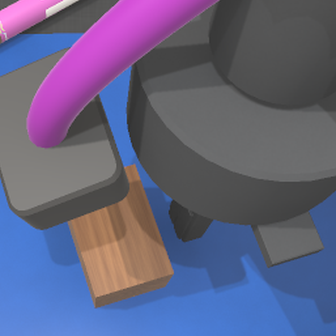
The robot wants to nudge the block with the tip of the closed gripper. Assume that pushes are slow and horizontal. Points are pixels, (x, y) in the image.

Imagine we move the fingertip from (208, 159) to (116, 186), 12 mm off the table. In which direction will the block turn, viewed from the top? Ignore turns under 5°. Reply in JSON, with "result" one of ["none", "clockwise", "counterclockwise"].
{"result": "counterclockwise"}
